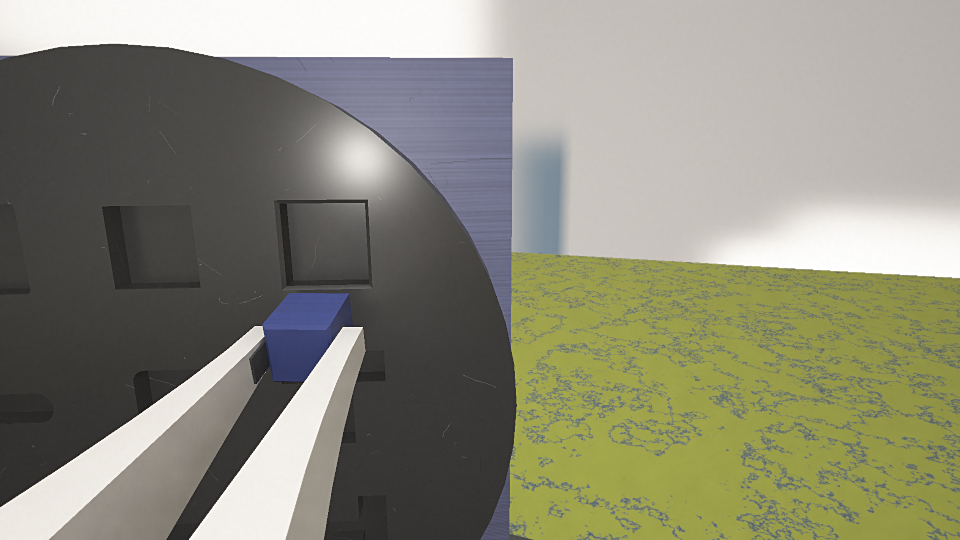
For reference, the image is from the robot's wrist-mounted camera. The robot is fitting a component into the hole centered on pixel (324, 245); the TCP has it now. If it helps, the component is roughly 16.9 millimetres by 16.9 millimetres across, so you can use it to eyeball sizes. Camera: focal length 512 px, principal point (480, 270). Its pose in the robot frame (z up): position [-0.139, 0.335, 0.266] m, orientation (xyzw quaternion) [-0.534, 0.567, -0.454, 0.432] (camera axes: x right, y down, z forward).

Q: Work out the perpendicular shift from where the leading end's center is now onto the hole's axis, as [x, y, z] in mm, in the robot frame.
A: [0.0, -1.1, 21.0]
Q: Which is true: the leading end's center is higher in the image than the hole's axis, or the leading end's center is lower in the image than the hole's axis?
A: lower
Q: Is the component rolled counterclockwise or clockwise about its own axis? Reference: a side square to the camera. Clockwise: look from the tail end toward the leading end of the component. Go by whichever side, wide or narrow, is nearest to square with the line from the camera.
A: counterclockwise
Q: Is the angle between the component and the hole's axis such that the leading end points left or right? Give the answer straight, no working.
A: right
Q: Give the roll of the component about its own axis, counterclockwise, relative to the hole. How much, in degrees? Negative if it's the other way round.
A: 0.0
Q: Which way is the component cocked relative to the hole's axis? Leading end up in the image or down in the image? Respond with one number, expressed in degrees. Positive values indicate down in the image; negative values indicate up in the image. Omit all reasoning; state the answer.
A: -10.3
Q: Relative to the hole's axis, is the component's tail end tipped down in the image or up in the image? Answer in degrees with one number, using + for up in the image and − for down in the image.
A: -10.3
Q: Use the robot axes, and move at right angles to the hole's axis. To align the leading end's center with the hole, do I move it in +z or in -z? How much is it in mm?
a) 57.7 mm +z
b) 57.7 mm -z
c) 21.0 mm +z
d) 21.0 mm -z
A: c
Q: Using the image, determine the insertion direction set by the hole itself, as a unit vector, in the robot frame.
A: [1.00, 0.00, 0.00]
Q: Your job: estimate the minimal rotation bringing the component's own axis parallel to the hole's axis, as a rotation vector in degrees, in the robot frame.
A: [0, 10, 5]
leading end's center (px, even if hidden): (323, 318)
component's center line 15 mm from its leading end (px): (306, 345)
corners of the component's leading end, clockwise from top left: (294, 294), (347, 294), (352, 341), (301, 341)
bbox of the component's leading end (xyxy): [294, 294, 352, 341]
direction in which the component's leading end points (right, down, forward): [0.02, -0.38, 0.92]
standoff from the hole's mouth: 2.1 mm
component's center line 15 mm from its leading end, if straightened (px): (309, 336)
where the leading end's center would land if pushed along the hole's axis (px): (325, 316)
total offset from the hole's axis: 21.0 mm
